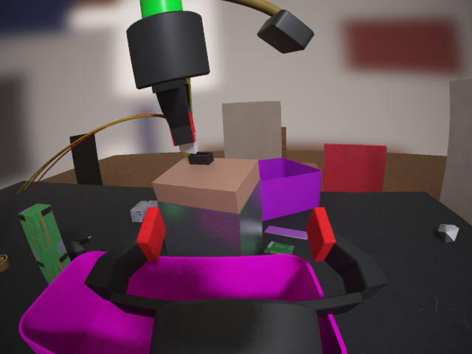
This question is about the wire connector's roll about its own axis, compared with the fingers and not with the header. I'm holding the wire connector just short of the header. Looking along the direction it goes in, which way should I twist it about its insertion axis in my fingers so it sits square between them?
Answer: Counterclockwise
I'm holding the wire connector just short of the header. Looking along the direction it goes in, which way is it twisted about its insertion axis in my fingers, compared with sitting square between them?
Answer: Clockwise
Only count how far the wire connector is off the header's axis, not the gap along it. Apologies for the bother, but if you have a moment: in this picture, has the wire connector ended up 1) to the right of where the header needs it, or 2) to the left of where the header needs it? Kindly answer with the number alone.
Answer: 2
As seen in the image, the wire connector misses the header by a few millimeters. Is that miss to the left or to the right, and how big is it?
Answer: To the left, 10.9 mm
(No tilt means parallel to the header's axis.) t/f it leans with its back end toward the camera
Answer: true
